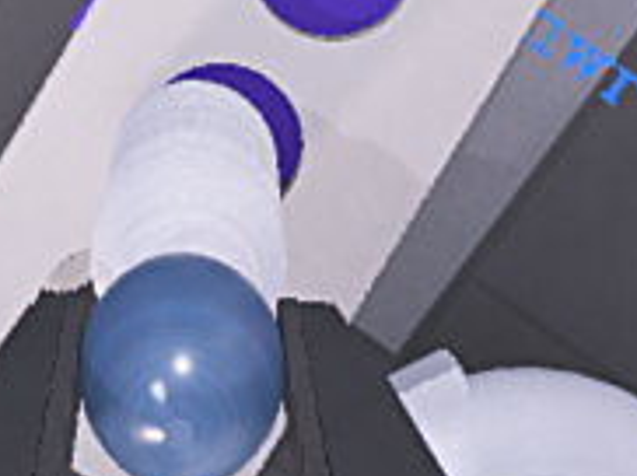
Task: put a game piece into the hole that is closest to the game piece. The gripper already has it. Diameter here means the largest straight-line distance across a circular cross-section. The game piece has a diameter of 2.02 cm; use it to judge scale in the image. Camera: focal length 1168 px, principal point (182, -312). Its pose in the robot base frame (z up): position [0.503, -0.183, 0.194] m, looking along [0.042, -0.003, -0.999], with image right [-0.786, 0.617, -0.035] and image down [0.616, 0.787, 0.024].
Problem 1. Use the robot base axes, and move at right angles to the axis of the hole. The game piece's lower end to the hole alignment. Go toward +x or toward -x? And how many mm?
4 mm -x

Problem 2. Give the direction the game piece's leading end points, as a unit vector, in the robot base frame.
[0.00, 0.00, -1.00]

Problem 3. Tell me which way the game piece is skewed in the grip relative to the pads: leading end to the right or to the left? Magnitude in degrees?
2 degrees right

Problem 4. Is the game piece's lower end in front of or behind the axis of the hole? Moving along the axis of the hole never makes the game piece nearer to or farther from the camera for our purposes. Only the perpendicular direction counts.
Behind

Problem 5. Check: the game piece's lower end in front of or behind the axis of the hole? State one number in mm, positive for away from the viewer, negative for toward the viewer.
+2

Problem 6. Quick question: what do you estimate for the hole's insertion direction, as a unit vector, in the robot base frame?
[0.00, 0.00, -1.00]

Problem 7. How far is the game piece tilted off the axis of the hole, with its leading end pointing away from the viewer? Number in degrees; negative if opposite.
0

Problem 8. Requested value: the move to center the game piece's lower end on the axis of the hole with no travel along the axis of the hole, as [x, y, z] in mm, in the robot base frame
[-3.6, 1.0, 0.0]

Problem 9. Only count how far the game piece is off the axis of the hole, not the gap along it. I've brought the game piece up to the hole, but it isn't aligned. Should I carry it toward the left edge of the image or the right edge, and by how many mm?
The right edge, 3 mm

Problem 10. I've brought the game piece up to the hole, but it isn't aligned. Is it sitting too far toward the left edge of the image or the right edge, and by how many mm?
The left edge, 3 mm

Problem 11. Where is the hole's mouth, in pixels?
(221, 143)

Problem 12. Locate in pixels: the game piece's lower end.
(193, 160)

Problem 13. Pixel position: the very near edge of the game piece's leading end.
(196, 83)

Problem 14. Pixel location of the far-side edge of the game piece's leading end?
(191, 237)

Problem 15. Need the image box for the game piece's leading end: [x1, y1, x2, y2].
[116, 83, 271, 236]

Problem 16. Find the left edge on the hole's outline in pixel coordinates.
(139, 140)

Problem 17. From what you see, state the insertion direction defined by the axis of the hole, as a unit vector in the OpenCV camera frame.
[0.03, -0.02, 1.00]

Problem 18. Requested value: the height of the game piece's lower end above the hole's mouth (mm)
2

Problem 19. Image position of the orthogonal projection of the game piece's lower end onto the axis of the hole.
(221, 149)

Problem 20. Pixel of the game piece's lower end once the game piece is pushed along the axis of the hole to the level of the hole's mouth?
(194, 155)
